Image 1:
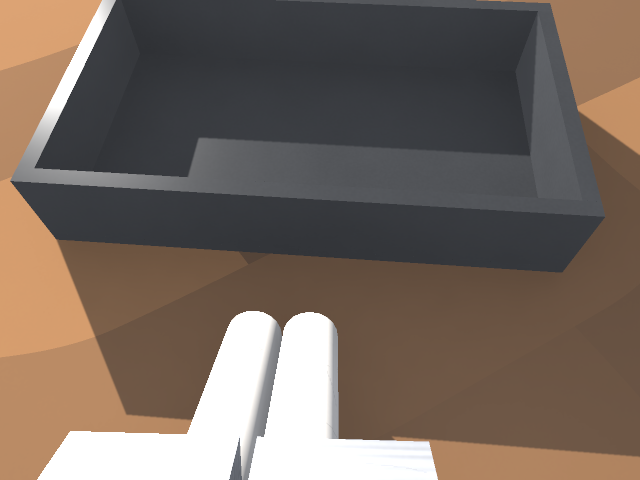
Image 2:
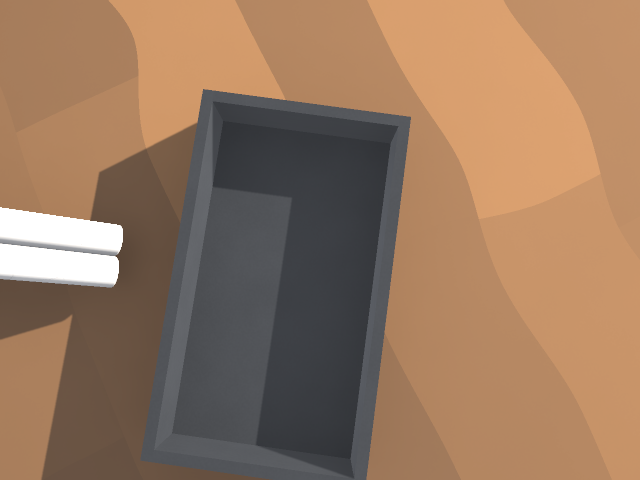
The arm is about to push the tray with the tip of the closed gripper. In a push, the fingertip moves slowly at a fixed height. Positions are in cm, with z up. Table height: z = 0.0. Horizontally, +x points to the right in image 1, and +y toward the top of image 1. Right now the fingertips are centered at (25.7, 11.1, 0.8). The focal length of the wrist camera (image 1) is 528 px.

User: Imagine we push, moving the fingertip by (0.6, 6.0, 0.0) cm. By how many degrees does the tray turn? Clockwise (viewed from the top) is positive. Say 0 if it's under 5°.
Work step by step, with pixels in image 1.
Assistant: The push goes from (282, 344) to (313, 138).
In image 1, it goes mostly up.
The center of mass is at (315, 126).
The push's line passes through the center of mass.
Pushing up, through the center of mass, slides it with almost no turn.
Answer: 0
